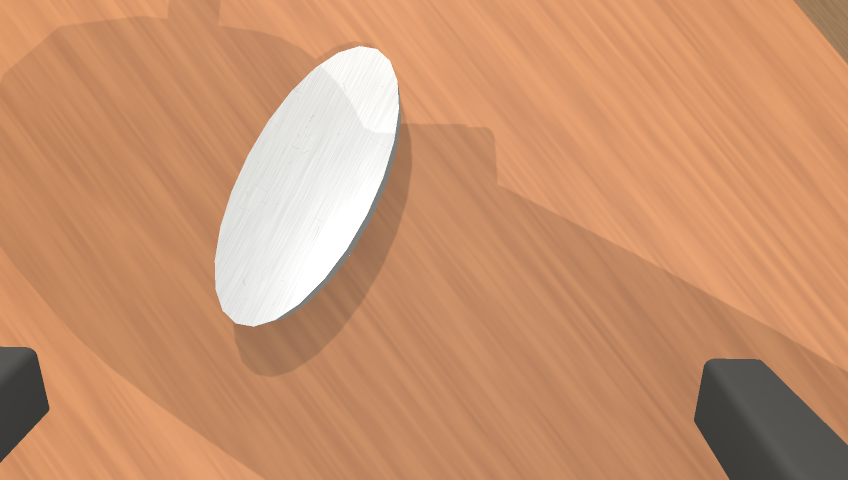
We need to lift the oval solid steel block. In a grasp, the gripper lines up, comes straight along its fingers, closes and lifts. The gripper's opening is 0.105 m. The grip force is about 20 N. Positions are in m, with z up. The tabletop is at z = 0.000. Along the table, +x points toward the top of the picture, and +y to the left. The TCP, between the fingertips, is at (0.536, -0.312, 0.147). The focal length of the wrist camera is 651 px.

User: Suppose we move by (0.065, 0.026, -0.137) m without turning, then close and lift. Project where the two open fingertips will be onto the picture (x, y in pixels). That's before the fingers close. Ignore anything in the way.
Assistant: (198, 156) and (475, 159)

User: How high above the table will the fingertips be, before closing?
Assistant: 0.010 m

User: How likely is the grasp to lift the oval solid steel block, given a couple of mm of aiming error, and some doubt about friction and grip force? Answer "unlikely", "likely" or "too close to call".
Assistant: too close to call

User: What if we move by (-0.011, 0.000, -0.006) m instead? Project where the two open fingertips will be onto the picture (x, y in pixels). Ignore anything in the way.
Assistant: (63, 441) and (685, 453)
